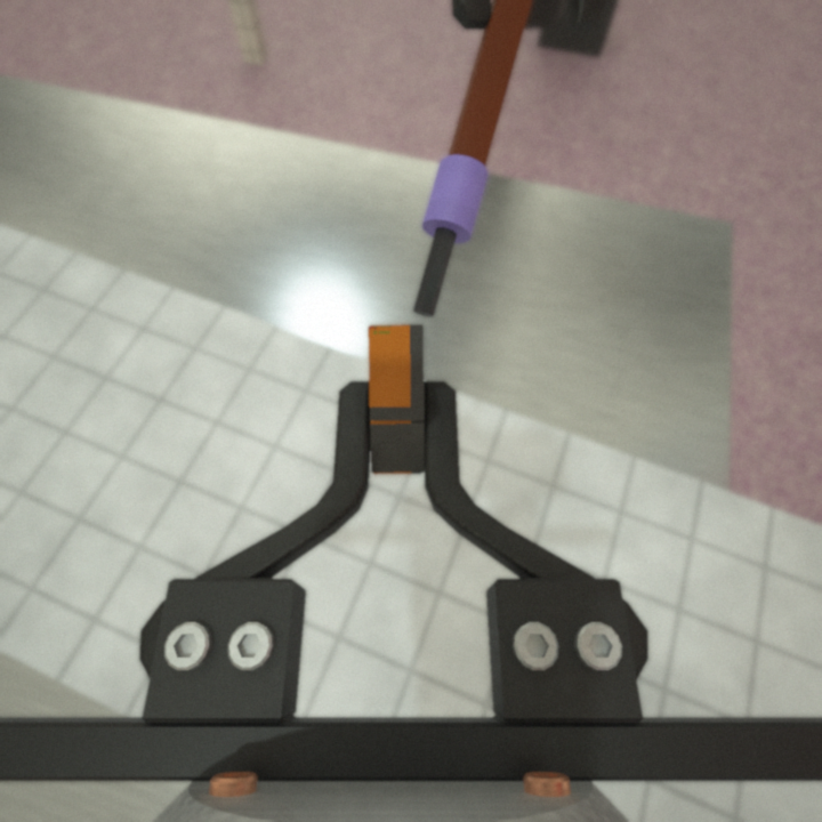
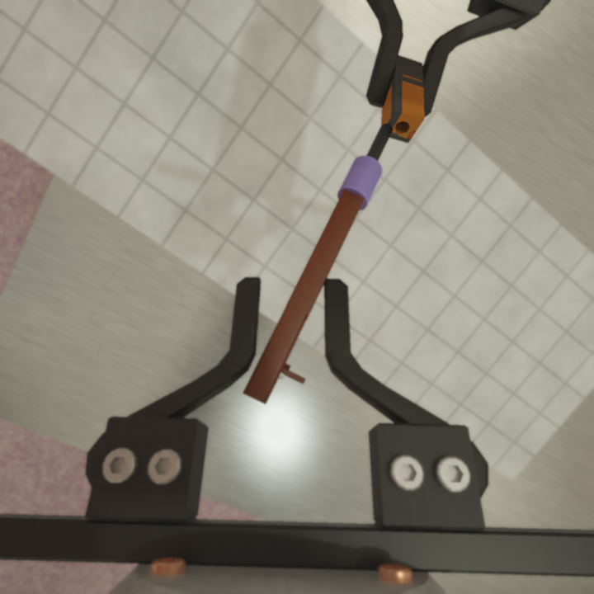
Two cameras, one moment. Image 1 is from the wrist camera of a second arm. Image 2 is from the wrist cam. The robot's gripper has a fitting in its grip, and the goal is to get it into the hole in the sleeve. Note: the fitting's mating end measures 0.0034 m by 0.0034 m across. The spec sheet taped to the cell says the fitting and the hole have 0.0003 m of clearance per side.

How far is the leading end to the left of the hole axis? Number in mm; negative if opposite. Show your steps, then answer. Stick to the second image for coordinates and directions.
Leading end at (386, 128), hole at (401, 127)
Gap along the axis ≈ 1.8 mm
Pushed straight in, it lands at (386, 123)
Its miss has a component of 15.1 px to the left
Scale that way ≈ 3.77 px/mm
Offset = 15.1 / 3.77 = 4.0 mm
Answer: +4.0
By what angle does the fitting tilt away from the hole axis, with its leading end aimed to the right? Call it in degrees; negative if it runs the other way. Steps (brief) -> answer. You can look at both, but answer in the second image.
Leading end at (386, 128)
50 mm back along its center line: (309, 285)
If it were straight, that would be at (382, 293)
The difference has a component of 74.6 px to the left
At about 4.38 px/mm, that's 74.6 / 4.38 = 17.0 mm
Its back end leans asin(17.0 / 50) = 20° that way, so its leading end points to the right
Answer: +20
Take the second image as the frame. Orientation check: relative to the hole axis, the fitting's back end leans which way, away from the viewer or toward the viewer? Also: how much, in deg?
Away, 3°
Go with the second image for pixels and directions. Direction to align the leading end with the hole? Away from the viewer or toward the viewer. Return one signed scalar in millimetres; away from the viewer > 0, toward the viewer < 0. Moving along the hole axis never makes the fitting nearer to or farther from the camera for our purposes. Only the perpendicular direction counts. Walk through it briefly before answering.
The second image: leading end at (386, 128), hole at (401, 127)
The first image: leading end at (422, 314), hole at (396, 325)
Let g be the gap along the axis, d the offset away from the second image's camera, and s the offset to the right in the second image
s ≈ -4.0 mm
In the second image it looks -0.2 mm out along the axis: 0.66 g + 0.75 d + 0.02 s = -0.2
In the first image it looks 1.8 mm out along the axis: 1.0 g + 0.03 d - 0.01 s = 1.8
Solving: g = 1.8 mm, d = -1.8 mm
Answer: +1.8
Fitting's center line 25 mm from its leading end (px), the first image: (464, 166)
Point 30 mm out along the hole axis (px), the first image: (393, 124)
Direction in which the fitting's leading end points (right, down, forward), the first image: [-0.27, 0.96, -0.02]
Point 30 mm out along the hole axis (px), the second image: (401, 216)
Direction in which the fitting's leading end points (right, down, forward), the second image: [0.43, -0.87, 0.26]
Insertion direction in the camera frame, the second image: [0.12, -0.90, 0.41]
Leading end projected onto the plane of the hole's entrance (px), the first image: (423, 324)
